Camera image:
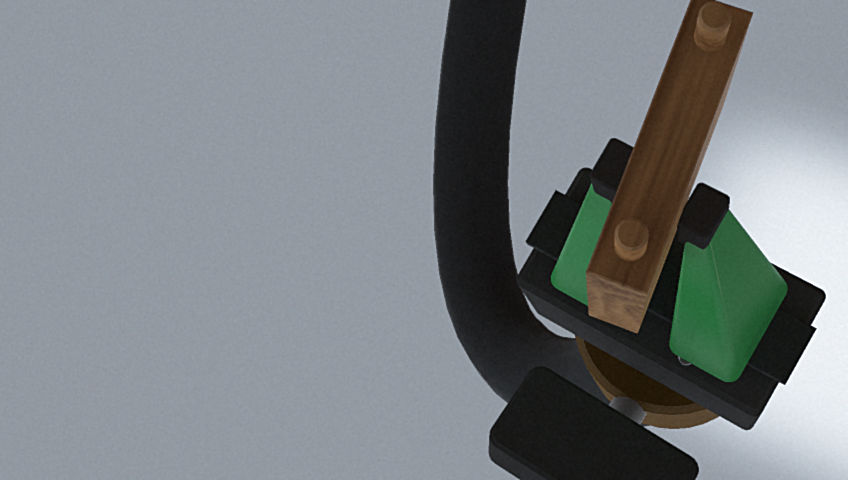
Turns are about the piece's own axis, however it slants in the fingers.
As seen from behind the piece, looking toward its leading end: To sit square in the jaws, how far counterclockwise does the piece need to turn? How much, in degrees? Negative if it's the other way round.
+9
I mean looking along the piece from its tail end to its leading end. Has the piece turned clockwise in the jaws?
Yes
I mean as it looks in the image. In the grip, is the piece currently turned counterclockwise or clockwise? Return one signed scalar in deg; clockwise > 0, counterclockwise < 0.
-9
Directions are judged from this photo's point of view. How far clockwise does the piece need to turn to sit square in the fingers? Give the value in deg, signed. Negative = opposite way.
+9
